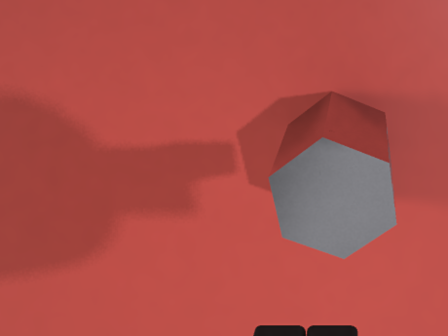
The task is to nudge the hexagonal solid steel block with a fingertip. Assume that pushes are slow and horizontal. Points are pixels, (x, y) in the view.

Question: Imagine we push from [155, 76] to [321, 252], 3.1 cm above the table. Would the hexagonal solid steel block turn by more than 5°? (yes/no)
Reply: yes
